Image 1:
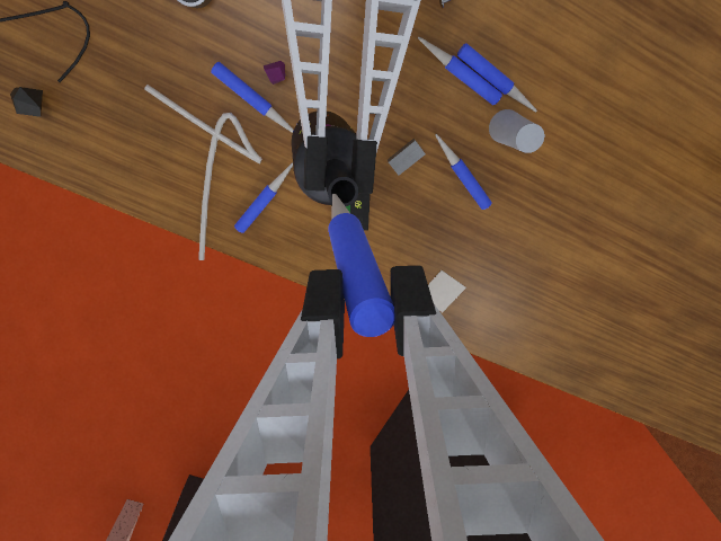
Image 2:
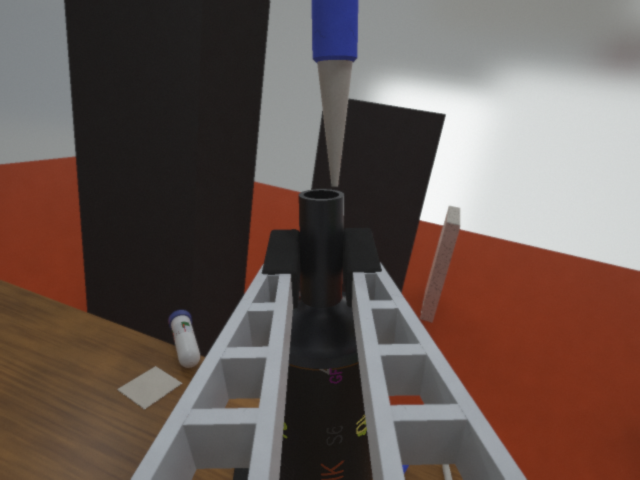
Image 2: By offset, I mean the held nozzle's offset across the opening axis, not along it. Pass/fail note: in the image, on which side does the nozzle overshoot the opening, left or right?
Right
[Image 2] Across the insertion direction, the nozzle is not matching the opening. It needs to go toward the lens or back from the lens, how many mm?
Toward the lens, 1.5 mm.
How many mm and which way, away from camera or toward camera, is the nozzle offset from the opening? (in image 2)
1.5 mm away from the camera.
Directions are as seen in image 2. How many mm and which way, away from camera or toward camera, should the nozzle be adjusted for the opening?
1.5 mm toward the camera.
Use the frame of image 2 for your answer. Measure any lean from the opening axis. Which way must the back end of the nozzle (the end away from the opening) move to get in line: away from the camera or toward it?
Toward it
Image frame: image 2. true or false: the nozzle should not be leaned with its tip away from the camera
false
